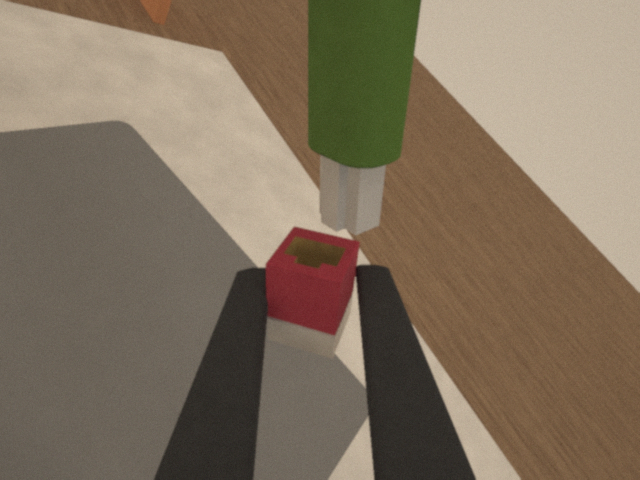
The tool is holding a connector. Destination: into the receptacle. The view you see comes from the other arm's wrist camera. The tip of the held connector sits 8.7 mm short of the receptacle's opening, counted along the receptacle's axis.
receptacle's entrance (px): [315, 250]
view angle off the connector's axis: 61°
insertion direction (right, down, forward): [-0.06, 0.82, 0.57]
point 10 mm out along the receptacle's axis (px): [317, 212]
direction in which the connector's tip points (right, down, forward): [-0.02, 0.84, 0.54]
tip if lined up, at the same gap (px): [317, 217]
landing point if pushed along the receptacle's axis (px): [344, 252]
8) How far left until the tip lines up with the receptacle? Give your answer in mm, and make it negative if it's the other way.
6.7
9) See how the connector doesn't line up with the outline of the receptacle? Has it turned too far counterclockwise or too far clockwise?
clockwise
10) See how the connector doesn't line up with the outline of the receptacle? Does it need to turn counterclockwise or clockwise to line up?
counterclockwise
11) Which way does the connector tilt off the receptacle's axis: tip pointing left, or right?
right
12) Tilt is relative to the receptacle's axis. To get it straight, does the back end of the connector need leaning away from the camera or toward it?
Toward the camera
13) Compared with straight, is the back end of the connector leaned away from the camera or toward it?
Away from the camera
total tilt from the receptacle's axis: 3°
